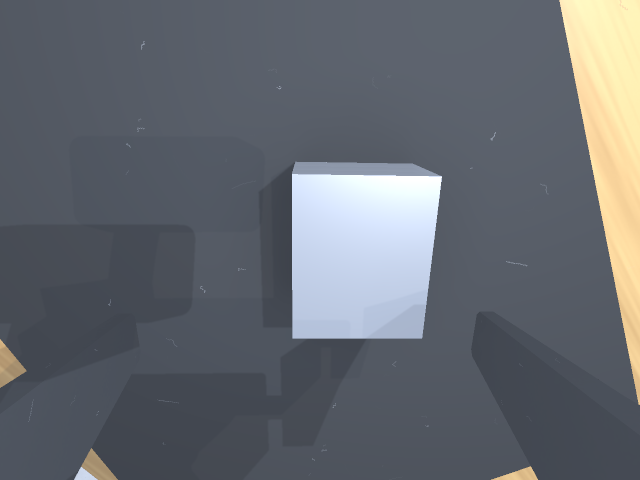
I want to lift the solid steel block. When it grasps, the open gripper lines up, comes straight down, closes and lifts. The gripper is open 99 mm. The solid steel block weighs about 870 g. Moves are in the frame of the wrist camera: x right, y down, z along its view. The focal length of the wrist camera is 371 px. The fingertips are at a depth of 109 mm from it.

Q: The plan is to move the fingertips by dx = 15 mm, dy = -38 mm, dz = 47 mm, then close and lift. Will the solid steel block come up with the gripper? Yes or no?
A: Yes

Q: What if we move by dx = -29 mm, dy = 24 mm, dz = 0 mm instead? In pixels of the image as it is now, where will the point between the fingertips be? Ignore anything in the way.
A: (210, 414)
